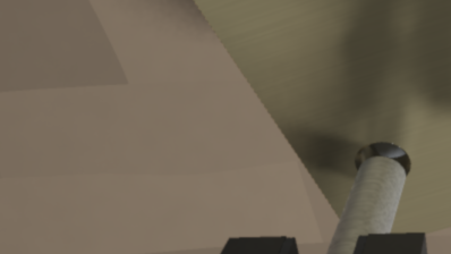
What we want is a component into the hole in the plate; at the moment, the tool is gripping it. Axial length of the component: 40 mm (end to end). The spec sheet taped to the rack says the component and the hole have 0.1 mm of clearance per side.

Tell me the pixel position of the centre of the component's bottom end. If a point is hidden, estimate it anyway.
(383, 169)
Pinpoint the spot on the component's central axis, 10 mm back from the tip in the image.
(369, 213)
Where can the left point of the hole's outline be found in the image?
(359, 158)
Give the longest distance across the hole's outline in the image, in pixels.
48 px
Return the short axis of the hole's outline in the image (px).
36 px
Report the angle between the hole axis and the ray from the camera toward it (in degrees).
44 degrees
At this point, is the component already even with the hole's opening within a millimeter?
yes
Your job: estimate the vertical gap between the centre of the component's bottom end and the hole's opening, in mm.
0.3 mm
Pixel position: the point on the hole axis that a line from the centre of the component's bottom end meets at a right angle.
(382, 164)
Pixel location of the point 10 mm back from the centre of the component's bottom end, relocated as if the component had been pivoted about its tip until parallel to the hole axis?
(371, 212)
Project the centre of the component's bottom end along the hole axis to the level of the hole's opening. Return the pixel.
(384, 168)
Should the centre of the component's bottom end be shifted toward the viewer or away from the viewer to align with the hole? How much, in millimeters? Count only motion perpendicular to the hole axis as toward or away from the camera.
toward, 1.2 mm
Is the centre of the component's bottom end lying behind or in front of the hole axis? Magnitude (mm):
behind, 1.2 mm
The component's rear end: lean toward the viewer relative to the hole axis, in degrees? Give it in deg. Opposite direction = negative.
-1
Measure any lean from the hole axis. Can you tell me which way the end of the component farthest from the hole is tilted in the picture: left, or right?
Left
